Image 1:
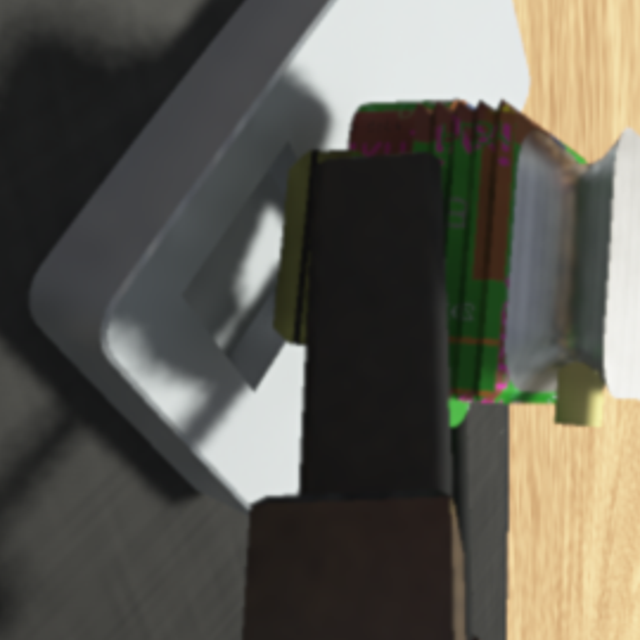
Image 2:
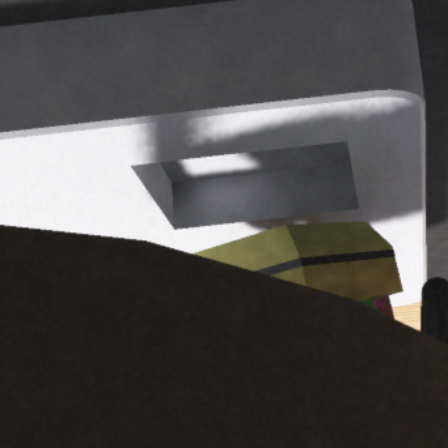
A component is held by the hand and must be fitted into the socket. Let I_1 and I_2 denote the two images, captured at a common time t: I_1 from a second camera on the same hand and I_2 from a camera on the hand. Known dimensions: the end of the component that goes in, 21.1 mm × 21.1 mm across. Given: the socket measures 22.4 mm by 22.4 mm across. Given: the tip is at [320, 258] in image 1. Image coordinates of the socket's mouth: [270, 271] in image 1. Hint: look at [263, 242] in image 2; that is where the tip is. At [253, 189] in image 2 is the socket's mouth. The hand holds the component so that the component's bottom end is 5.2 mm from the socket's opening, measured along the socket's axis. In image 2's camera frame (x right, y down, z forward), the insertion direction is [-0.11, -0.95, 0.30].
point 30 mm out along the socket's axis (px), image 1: [496, 349]
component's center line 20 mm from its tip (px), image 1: [478, 263]
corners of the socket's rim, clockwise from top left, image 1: [288, 140], [343, 251], [254, 393], [181, 295]
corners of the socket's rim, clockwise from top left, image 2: [129, 165], [347, 141], [359, 209], [174, 229]
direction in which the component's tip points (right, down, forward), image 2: [-0.24, -0.97, 0.09]
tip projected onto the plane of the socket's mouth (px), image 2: [259, 199]
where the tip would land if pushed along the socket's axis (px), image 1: [285, 246]
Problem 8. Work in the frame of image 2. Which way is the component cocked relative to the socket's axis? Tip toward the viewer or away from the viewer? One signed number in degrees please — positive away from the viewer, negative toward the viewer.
-11
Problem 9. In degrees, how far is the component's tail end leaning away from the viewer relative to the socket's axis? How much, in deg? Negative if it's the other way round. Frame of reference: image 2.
11
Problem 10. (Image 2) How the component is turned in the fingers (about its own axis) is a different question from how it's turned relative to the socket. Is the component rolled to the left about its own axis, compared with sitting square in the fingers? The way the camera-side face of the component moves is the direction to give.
yes
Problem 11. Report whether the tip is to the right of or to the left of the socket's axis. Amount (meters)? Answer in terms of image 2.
0.001 m right
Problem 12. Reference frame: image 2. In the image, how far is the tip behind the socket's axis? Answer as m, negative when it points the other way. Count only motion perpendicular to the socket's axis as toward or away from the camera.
0.004
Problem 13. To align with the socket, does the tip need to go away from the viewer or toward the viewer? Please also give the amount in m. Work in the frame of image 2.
0.004 m toward
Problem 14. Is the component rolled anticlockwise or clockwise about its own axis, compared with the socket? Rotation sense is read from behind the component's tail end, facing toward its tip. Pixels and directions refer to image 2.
anticlockwise
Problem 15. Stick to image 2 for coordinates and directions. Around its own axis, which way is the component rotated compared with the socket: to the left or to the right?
left
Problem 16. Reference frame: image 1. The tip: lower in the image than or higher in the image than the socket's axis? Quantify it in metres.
0.003 m higher
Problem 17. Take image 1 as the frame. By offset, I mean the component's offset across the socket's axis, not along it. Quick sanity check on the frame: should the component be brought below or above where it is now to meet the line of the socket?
Below
